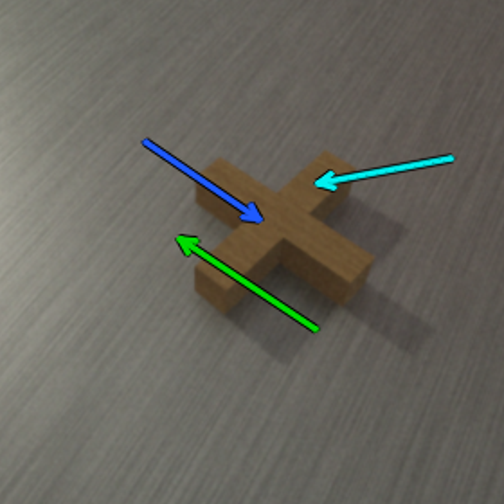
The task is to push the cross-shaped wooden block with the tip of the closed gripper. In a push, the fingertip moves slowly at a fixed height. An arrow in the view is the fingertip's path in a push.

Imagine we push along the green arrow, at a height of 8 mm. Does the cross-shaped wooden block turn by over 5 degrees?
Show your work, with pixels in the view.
The push goes from (315, 329) to (180, 239).
In the view, it goes mostly left.
The center of mass is at (277, 227).
The push's line passes below the center of mass.
Pushing left, below the center of mass, turns it clockwise.
Answer: Yes
